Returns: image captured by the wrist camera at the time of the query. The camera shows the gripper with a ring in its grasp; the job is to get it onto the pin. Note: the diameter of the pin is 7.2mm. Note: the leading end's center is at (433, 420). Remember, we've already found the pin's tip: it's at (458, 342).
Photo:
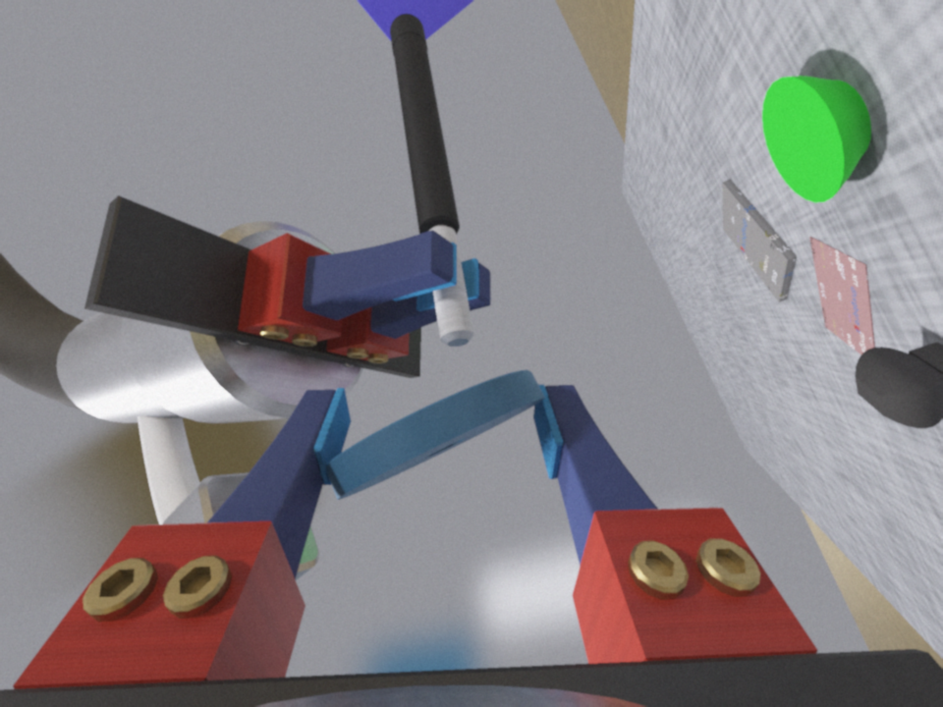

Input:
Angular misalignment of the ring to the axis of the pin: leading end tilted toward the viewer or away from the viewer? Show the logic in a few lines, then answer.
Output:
If it were straight, the ring would be seen about 79° from end-on
It's seen about 84° from end-on
Its rear end leans 84 - 79 = 5° away from the viewer, so its leading end points toward the viewer
Final answer: Toward

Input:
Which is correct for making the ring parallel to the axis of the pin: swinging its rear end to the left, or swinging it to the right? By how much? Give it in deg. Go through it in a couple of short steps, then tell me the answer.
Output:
Leading end at (433, 420)
10 mm back along its center line: (454, 466)
If it were straight, that would be at (440, 470)
The difference has a component of 14.6 px to the right
At about 5.12 px/mm, that's 14.6 / 5.12 = 2.9 mm
Its rear end leans asin(2.9 / 10) = 17° that way, so its leading end points to the left
Final answer: Left, 17°

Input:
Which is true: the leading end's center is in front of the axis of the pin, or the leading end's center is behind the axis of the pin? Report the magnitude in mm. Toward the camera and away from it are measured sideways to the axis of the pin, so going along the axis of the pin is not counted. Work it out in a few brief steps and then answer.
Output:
Leading end at (433, 420), pin at (458, 342)
Gap along the axis ≈ 15.0 mm
Pushed straight on, it lands at (424, 351)
Its miss has a component of 3.9 px away from the viewer
Scale that way ≈ 1.65 px/mm
Offset = 3.9 / 1.65 = 2.4 mm
Final answer: Behind, 2.4 mm

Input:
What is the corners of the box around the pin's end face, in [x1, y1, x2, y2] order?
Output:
[447, 338, 468, 346]

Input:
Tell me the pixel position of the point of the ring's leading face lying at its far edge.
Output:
(436, 428)

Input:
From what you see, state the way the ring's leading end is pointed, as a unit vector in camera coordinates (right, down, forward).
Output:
[-0.43, -0.87, 0.22]

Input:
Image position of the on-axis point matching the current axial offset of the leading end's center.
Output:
(469, 412)
